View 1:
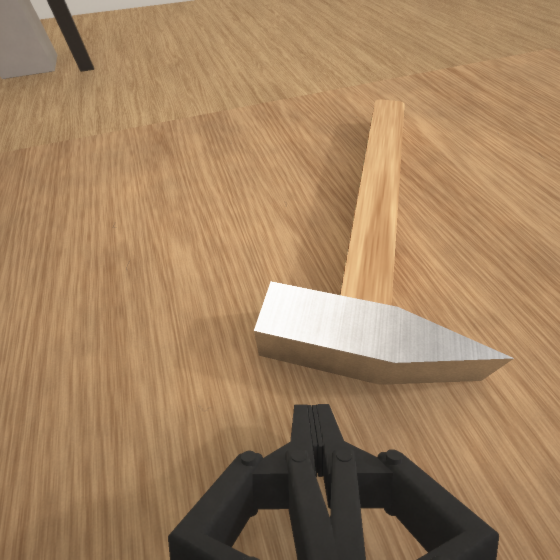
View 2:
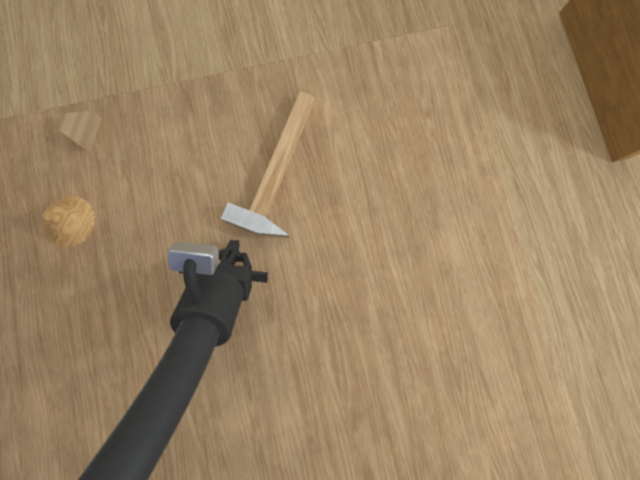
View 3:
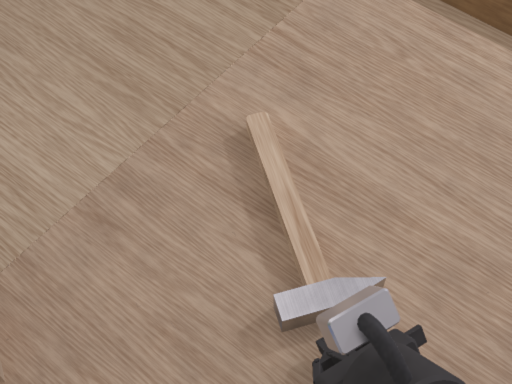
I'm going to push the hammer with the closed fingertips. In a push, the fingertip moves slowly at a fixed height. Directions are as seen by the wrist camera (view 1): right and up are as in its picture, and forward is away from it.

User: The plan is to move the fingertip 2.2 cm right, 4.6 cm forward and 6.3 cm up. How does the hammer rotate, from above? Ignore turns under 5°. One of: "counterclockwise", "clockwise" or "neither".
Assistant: clockwise

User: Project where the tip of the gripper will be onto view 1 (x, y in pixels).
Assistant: (344, 266)

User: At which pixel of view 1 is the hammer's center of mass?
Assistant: (355, 313)

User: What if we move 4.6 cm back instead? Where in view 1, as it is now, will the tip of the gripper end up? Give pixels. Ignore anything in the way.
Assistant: (329, 494)

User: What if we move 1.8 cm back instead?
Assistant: (317, 440)
